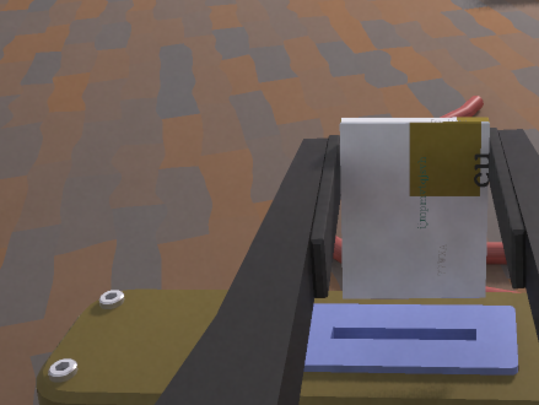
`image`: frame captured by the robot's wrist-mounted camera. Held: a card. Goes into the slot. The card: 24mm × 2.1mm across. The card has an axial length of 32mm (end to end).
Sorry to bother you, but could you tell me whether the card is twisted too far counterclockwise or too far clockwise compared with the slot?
Counterclockwise
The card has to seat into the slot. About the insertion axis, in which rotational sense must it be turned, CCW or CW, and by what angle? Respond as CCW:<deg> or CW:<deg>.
CW:5
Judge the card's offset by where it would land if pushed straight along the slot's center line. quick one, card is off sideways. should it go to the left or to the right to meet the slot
to the left
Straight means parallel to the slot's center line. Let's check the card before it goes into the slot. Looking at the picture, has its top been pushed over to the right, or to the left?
Right
